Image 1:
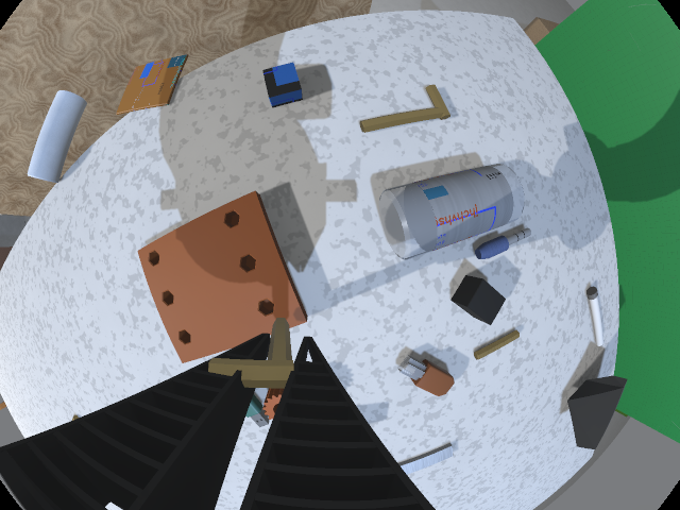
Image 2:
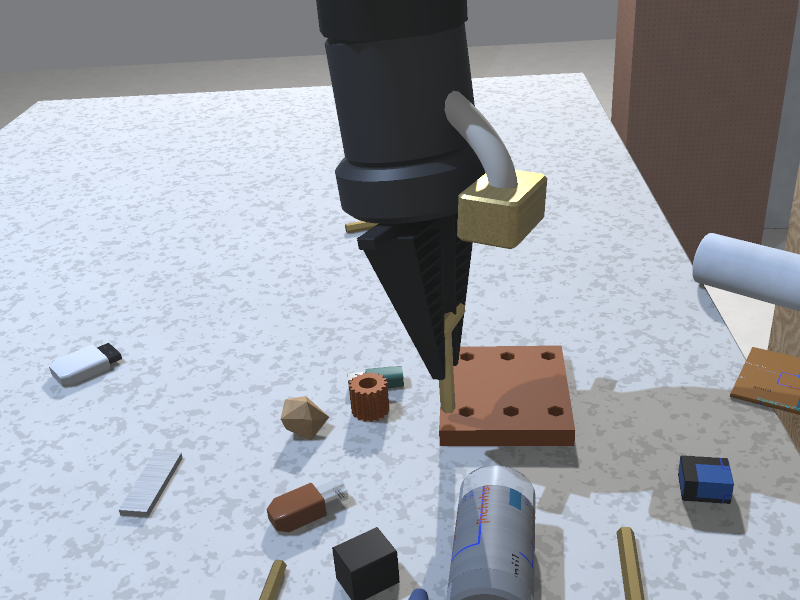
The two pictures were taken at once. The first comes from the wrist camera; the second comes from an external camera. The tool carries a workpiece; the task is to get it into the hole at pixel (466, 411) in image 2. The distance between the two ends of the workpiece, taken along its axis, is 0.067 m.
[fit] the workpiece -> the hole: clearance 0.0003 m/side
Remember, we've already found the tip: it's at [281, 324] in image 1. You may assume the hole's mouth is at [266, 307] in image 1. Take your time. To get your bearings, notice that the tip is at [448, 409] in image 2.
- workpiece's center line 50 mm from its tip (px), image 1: [279, 359]
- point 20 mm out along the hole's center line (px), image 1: [257, 316]
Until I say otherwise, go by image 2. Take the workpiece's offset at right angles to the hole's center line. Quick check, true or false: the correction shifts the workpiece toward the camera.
False
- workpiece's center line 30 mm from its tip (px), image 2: [445, 372]
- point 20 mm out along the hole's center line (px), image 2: [465, 384]
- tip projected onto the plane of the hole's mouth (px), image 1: [282, 321]
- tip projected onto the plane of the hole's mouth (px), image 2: [448, 417]
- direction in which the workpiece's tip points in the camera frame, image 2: [0.08, 0.79, 0.61]
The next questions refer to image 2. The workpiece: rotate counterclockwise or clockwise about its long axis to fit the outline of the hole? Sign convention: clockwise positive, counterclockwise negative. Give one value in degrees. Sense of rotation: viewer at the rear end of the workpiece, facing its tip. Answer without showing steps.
-23
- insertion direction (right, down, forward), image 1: [-0.07, -0.04, 1.00]
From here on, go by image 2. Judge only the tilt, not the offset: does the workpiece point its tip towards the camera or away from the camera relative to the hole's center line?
away
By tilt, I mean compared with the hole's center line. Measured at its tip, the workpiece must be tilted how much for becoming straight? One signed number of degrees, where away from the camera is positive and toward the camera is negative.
-8°
